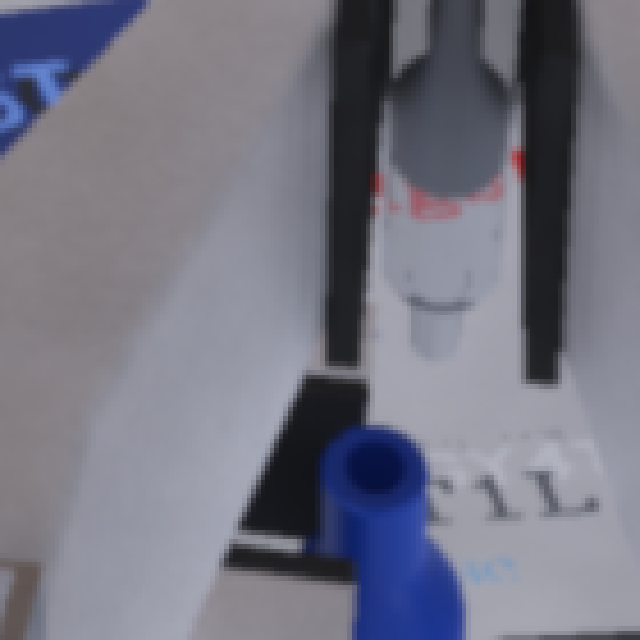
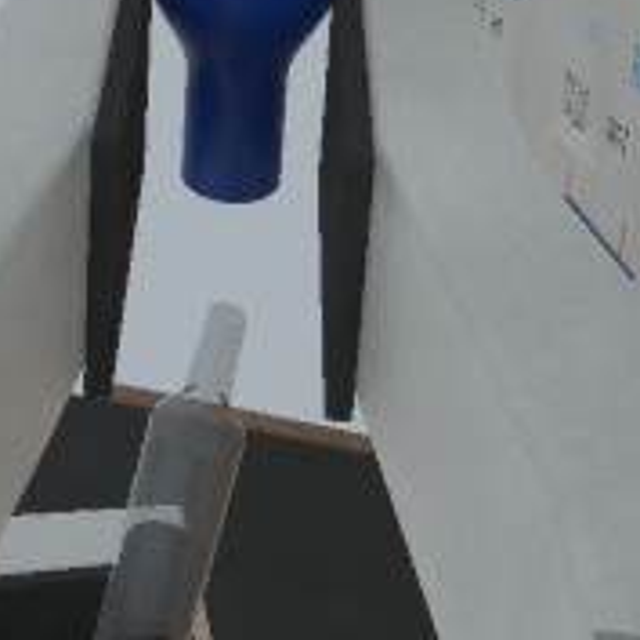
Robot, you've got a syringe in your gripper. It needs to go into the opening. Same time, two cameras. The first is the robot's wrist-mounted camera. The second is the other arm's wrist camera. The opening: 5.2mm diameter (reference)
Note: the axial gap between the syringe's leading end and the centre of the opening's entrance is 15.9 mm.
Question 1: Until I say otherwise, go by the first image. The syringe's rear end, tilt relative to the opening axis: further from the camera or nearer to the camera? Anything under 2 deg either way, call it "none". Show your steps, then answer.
If it were straight, the syringe would be seen about 39° from end-on
It's seen about 29° from end-on
Its rear end leans 39 - 29 = 10° nearer to the camera, so its leading end points further from the camera
Final answer: Nearer
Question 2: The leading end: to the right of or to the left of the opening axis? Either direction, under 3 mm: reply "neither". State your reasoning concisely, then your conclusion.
Leading end at (434, 340), opening at (375, 467)
Gap along the axis ≈ 15.9 mm
Pushed straight in, it lands at (429, 466)
Its miss has a component of 54.6 px to the right
Scale that way ≈ 12.01 px/mm
Offset = 54.6 / 12.01 = 4.5 mm
Final answer: Right
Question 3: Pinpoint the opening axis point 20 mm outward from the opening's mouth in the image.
(378, 307)
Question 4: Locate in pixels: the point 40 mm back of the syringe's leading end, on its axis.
(454, 41)
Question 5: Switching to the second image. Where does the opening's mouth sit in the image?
(230, 181)
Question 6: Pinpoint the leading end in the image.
(227, 313)
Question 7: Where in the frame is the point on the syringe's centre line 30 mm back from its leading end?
(159, 573)
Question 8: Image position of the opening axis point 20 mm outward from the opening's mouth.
(218, 378)
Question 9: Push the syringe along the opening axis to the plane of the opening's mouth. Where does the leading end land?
(237, 159)
